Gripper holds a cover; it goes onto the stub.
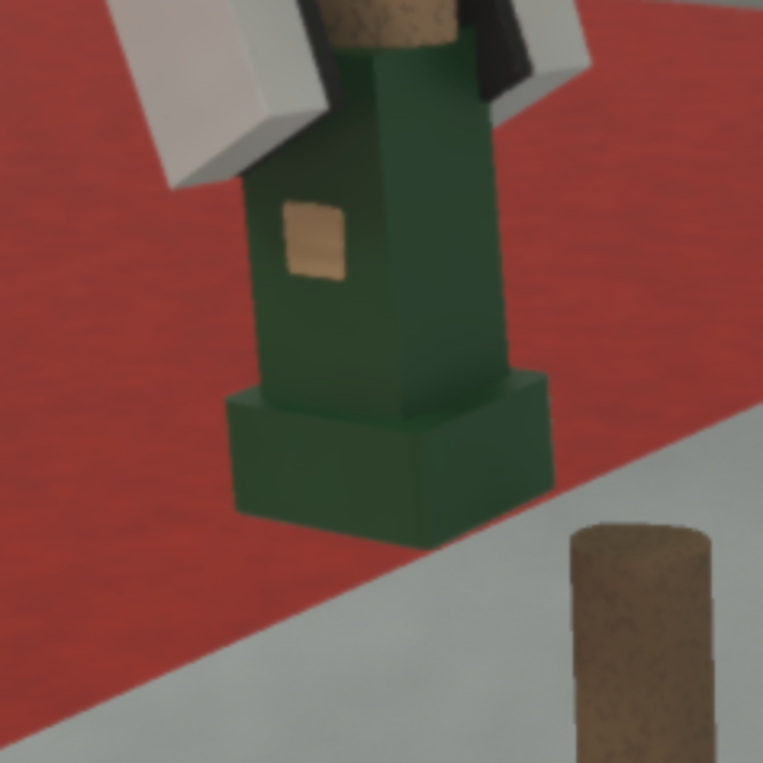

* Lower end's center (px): (394, 500)
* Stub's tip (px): (639, 540)
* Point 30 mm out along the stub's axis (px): (628, 151)
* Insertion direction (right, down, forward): [0.05, 0.98, 0.19]
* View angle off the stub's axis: 70°
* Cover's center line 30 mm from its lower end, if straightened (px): (377, 115)
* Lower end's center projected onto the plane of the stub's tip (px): (396, 538)

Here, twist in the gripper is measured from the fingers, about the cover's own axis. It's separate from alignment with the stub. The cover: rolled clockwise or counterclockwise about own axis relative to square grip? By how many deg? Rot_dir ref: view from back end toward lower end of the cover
Counterclockwise, 18°

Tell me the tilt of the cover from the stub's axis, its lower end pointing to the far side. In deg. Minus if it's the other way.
0

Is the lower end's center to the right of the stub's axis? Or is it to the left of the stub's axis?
Left

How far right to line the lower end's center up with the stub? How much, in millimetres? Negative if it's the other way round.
+18.3

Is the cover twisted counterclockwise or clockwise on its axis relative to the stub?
Clockwise

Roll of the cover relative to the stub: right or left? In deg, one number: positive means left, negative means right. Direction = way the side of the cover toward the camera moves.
+21
